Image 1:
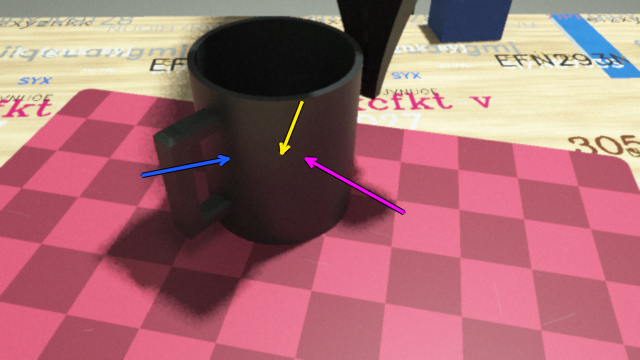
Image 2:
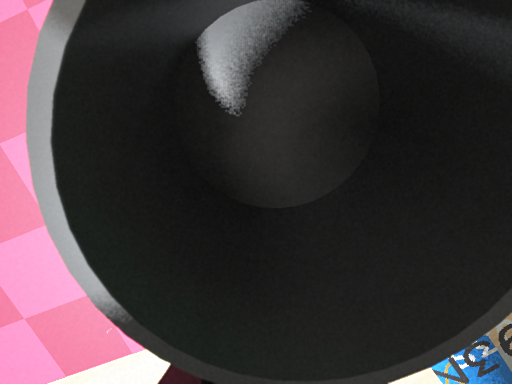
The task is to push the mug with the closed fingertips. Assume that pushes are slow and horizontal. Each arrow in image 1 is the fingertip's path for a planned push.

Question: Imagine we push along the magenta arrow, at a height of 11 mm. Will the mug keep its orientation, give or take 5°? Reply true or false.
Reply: false
